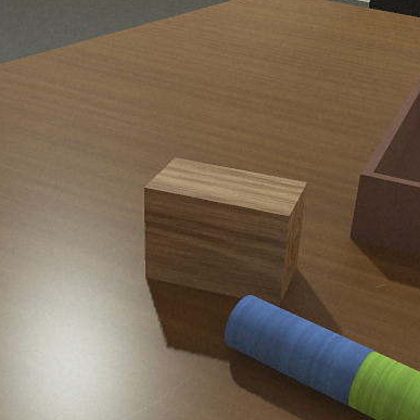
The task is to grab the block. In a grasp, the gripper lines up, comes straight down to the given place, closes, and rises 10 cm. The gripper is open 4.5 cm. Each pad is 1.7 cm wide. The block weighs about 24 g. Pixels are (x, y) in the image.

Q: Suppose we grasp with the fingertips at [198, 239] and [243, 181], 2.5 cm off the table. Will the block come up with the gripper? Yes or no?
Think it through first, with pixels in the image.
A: Way in: clear.
The fingers overlap it by 0.8 cm from their tips.
Width at the pads: 2.5 cm
Once gripped, the pads press on it head-on.
Weight: about 24 g
Center of mass: [225, 230], 0.1 cm horizontally from the middle of where it's gripped
The pads can hold that.
Answer: Yes
